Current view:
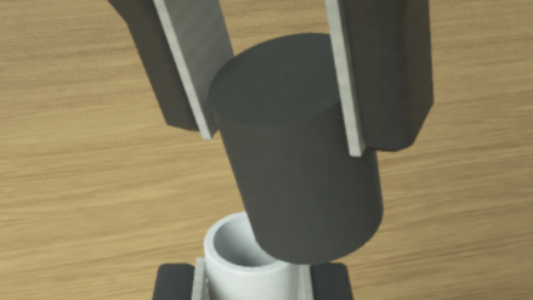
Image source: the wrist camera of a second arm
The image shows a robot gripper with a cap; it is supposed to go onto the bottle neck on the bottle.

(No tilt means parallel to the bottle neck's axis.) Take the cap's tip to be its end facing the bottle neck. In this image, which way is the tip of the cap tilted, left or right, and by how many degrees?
Right, 13.0 degrees

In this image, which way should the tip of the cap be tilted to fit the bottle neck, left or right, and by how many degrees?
Left, 13.0 degrees

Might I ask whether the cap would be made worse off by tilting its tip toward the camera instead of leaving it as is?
No

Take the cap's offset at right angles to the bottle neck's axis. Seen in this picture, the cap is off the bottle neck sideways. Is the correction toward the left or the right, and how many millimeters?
Toward the left, 10.4 mm
